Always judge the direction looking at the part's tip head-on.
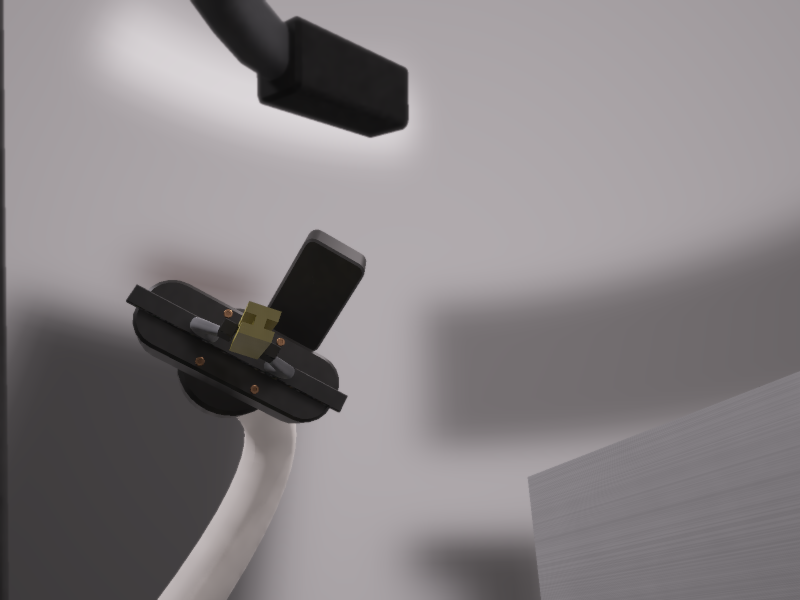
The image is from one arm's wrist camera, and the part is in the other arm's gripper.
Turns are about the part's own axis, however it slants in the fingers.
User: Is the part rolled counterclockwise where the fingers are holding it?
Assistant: yes
